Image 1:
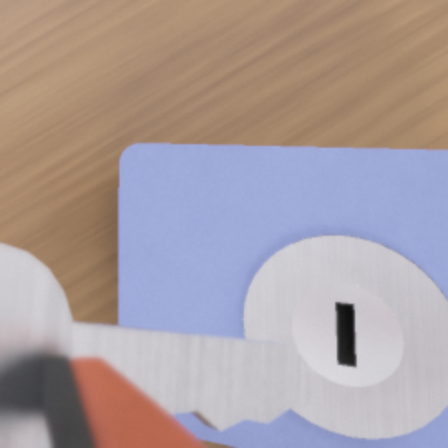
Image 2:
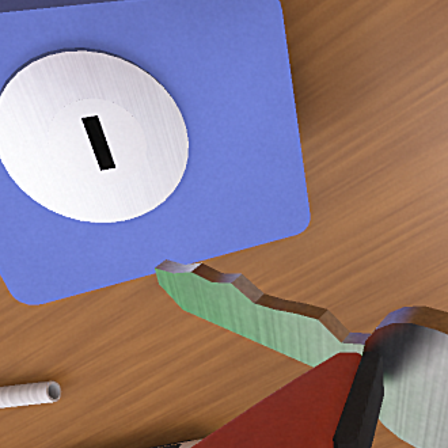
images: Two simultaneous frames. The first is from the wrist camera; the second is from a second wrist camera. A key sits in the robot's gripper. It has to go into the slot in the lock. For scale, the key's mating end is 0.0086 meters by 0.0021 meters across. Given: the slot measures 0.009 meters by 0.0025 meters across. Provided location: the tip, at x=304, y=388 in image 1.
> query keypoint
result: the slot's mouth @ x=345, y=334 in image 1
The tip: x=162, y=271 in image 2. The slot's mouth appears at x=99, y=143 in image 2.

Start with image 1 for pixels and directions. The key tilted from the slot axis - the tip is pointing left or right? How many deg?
right, 33 degrees
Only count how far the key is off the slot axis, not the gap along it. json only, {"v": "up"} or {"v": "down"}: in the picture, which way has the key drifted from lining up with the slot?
{"v": "up"}
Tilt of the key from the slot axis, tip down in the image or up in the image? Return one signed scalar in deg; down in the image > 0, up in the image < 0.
+8
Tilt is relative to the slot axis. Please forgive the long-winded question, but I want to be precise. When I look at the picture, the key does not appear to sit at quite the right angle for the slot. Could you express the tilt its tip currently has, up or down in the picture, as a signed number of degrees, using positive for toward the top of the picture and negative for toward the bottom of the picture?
-8°
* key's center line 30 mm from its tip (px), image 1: x=59, y=370
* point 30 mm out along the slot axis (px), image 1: x=319, y=374
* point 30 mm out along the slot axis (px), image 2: x=139, y=223
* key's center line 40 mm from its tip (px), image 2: x=446, y=393
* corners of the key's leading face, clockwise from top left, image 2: x=154, y=268, x=166, y=259, x=170, y=275, x=158, y=283
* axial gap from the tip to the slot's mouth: 41.9 mm
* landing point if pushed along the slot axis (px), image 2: x=100, y=148
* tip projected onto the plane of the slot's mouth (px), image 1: x=346, y=328
